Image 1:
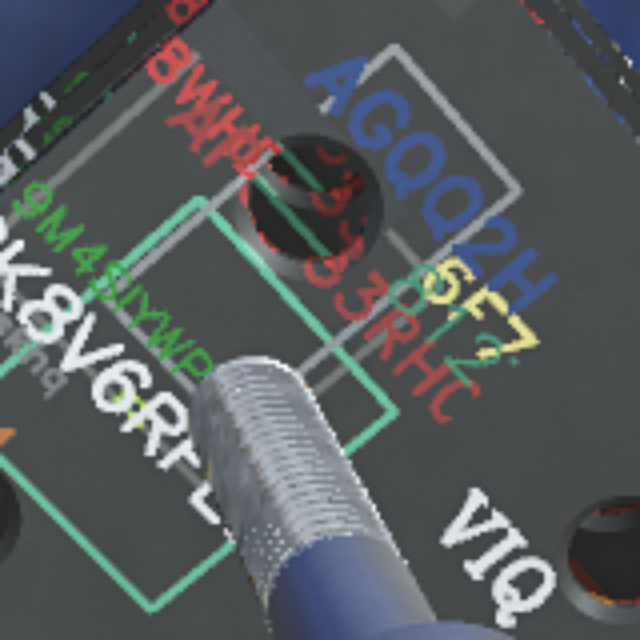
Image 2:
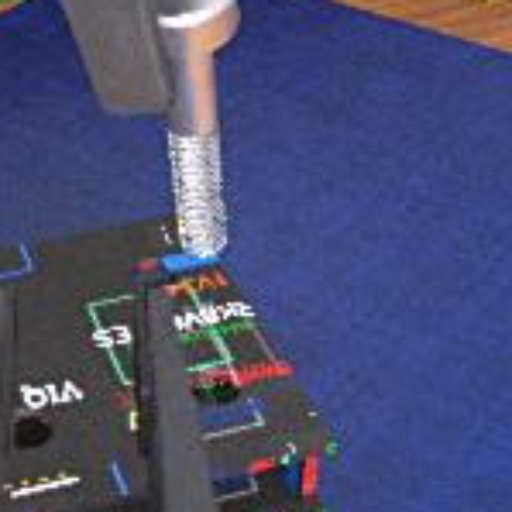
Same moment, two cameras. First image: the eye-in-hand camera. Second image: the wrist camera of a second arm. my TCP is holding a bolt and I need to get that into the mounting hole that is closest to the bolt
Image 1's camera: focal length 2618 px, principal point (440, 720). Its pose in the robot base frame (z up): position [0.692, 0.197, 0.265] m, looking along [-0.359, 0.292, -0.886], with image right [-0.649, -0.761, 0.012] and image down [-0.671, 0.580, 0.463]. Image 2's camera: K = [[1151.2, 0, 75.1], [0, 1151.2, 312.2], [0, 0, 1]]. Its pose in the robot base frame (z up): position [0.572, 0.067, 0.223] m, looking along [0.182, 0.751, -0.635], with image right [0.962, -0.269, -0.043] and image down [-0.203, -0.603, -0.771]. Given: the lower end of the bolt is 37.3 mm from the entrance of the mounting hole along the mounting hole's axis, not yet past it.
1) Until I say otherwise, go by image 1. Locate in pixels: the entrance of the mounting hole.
(308, 208)
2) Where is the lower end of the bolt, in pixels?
(249, 415)
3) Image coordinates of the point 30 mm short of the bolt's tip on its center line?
(330, 580)
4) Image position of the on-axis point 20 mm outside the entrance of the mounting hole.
(300, 280)
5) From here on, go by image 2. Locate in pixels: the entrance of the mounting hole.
(214, 384)
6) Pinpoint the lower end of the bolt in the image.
(203, 239)
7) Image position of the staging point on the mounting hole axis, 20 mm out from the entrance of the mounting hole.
(217, 317)
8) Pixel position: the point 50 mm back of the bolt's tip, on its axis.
(186, 52)
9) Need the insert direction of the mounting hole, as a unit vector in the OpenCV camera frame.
[0.04, 0.77, 0.63]
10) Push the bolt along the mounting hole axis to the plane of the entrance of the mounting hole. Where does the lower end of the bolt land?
(199, 370)
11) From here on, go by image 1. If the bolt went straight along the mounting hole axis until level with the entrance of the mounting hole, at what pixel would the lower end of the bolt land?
(271, 262)
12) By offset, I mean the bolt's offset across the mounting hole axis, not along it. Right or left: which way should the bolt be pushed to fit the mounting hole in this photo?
It should be pushed to the right.
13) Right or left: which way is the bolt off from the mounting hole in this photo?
It's off to the left.
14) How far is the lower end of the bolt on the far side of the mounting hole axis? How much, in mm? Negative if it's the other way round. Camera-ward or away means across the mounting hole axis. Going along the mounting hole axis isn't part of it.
+5.3
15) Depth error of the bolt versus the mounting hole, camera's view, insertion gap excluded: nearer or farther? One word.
farther
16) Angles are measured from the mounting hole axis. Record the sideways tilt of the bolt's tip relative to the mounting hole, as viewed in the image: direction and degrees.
Left, 13.1°
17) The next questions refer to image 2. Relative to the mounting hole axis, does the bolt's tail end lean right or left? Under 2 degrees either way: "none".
left
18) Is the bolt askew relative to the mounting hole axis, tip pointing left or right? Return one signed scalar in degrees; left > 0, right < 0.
-4.7
